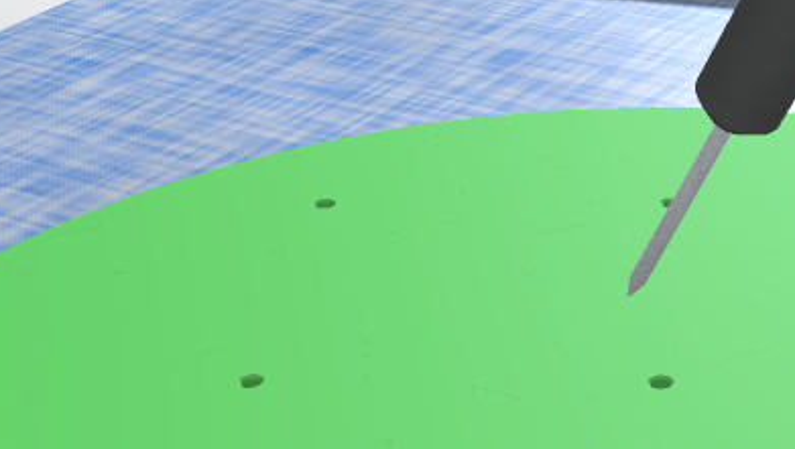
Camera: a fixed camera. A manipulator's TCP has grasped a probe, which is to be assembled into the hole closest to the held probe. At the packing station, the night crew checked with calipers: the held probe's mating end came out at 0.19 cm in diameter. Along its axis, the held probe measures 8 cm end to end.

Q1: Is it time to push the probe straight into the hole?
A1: No. Tilt the probe's top 23° left and 19° away from the camera, pivoting on its leading end. Shift the probe 3 mm right and 4 mm toward the camera. Then slide it straight in.
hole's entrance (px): (660, 382)
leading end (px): (628, 296)
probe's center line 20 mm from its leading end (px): (700, 168)
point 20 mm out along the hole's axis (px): (657, 215)
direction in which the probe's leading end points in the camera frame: [-0.35, 0.62, 0.70]
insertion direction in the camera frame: [0.03, 0.87, 0.49]
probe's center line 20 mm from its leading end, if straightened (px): (623, 124)
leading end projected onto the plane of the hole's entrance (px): (630, 363)
